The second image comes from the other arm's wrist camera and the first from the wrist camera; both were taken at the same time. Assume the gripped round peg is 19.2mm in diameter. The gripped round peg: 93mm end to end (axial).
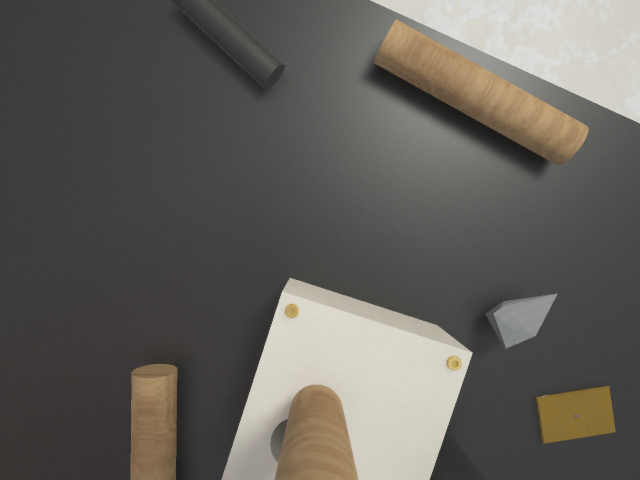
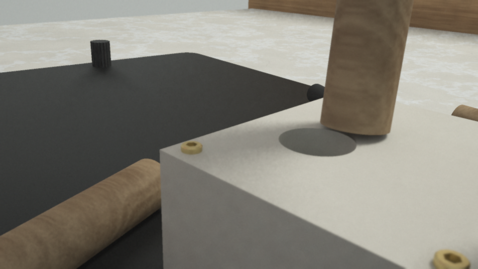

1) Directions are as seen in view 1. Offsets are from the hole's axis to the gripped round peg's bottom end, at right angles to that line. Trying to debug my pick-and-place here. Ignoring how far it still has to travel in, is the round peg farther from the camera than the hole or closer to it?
Closer
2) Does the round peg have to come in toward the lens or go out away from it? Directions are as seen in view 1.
out
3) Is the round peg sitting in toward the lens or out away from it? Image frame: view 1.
in
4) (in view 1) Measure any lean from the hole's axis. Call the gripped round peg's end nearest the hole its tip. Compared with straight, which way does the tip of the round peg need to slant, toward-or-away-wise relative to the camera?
Toward the camera
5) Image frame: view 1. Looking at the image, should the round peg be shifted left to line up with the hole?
Yes
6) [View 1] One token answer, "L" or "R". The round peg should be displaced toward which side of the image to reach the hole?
L
